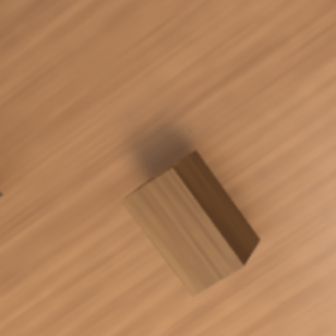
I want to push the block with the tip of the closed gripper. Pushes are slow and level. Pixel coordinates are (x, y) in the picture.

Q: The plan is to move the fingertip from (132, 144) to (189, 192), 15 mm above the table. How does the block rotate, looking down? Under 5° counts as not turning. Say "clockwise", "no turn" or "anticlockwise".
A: clockwise
